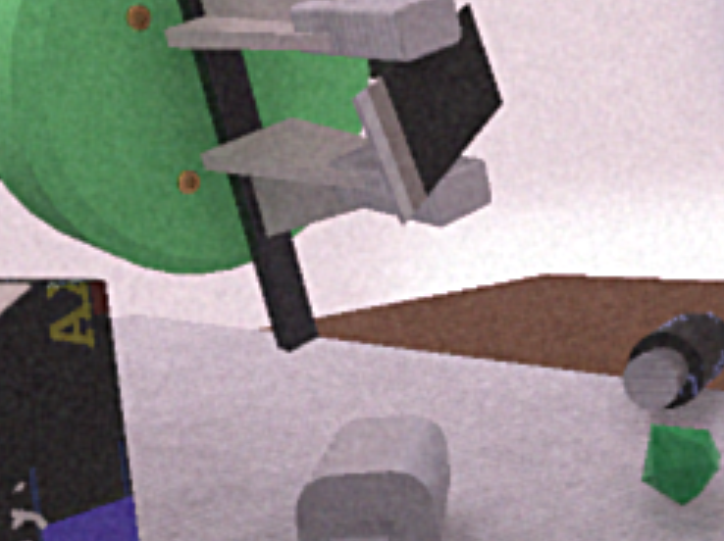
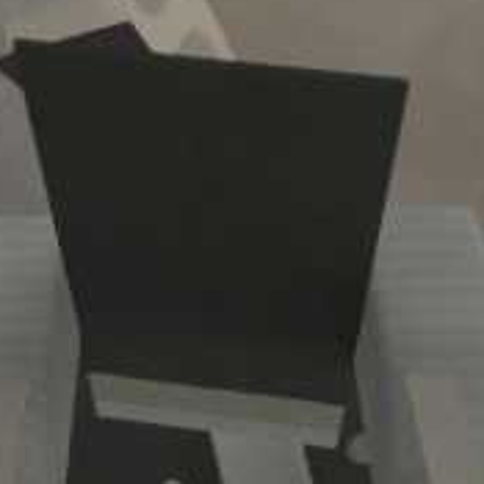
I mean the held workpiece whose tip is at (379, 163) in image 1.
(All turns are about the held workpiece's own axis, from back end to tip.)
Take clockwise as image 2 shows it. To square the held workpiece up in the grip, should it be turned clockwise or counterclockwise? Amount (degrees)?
counterclockwise, 9°
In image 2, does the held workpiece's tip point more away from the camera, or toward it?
away
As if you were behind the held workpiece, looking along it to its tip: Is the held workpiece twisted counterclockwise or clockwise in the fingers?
clockwise
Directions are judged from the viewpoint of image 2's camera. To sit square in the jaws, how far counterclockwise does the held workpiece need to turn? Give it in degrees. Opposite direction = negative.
+9
